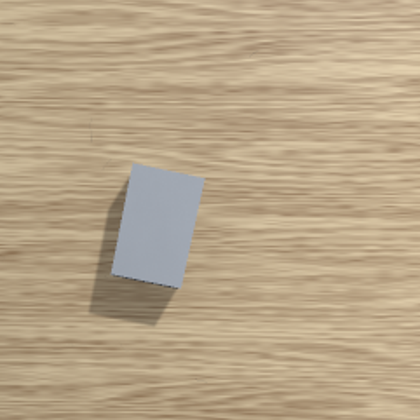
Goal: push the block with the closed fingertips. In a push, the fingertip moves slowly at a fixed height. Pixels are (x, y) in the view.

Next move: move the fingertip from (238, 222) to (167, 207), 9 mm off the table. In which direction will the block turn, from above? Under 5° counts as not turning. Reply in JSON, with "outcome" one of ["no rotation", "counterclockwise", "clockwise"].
{"outcome": "counterclockwise"}
